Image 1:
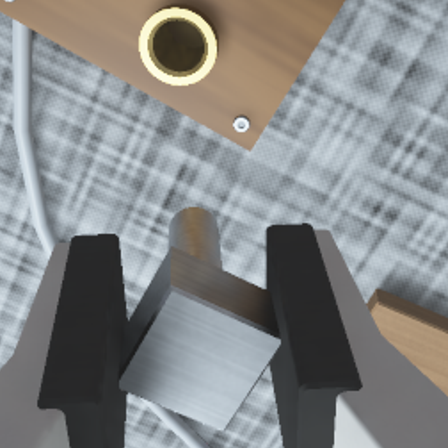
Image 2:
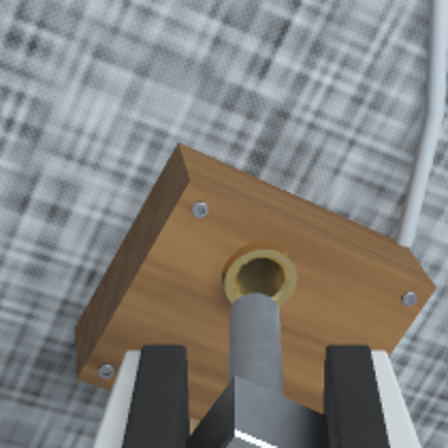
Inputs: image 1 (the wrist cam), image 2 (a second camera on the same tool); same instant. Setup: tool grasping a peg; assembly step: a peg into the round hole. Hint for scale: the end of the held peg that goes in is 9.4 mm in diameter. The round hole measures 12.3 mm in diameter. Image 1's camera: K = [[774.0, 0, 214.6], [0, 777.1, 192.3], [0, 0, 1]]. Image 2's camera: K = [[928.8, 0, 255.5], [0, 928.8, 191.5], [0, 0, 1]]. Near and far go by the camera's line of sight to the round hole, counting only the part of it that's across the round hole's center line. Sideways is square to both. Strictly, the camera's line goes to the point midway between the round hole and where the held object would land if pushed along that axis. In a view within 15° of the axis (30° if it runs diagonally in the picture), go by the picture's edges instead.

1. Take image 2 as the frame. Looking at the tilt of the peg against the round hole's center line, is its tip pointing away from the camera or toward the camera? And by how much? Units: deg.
Toward, 1°
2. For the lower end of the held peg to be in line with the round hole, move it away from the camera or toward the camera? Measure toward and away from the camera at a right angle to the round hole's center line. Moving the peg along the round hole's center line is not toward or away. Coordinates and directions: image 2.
Away
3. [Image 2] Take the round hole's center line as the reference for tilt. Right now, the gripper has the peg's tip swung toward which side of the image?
Right
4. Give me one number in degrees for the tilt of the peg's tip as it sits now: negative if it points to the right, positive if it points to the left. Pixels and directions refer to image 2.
-12°
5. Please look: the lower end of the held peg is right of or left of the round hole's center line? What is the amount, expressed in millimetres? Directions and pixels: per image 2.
Left, 3.4 mm
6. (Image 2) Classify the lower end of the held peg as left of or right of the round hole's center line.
Left
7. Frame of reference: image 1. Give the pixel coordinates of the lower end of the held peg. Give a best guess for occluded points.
(193, 227)
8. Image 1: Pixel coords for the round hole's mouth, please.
(177, 47)
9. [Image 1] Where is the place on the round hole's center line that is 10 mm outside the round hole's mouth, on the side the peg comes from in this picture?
(169, 61)
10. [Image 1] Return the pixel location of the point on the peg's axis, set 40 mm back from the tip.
(198, 347)
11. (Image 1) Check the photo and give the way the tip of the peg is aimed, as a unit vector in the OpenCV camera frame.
[-0.04, -0.38, 0.92]
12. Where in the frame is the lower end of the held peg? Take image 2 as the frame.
(254, 310)
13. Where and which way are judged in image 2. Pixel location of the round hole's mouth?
(261, 281)
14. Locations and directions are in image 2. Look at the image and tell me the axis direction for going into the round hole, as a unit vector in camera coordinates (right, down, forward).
[-0.19, -0.43, 0.88]
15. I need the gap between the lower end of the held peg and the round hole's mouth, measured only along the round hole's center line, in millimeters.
44.4 mm
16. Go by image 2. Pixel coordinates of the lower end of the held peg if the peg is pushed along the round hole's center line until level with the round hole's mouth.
(218, 206)
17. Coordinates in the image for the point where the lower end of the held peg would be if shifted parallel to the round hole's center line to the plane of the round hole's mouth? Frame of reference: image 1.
(224, 135)
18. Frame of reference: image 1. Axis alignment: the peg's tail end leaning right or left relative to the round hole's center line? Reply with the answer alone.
Right
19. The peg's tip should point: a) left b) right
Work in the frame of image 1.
b
